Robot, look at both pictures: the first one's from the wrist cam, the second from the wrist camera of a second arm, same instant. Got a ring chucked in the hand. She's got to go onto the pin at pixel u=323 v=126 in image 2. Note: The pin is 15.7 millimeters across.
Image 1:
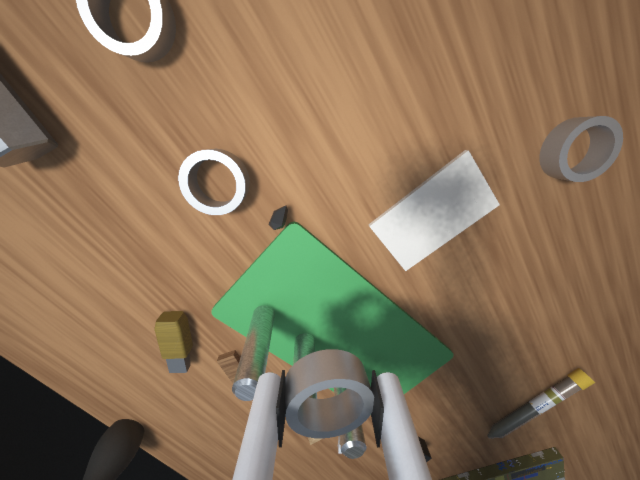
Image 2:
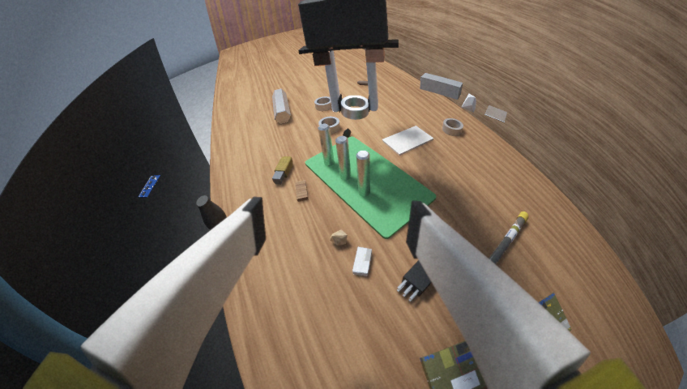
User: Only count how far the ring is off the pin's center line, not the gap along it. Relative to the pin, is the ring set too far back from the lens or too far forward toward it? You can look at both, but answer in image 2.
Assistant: Too far back from the lens, 10 mm.
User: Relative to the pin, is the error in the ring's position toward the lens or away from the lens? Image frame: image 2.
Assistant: Away from the lens
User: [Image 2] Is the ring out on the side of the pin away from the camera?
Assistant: Yes
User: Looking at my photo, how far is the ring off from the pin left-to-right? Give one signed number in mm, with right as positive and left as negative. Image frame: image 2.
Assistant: +43 mm
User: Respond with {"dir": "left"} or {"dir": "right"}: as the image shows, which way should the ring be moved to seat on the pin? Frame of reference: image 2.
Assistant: {"dir": "left"}
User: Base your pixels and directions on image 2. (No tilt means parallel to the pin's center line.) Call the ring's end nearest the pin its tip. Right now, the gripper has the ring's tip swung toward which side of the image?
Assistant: Left
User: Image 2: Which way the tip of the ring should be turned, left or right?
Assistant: It should be turned to the right.
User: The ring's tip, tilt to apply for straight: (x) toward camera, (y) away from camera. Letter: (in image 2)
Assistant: x
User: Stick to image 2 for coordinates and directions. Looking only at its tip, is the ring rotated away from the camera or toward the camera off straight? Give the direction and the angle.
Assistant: Away from the camera, 4°
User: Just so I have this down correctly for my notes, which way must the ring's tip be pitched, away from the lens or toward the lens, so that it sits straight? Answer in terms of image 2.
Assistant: Toward
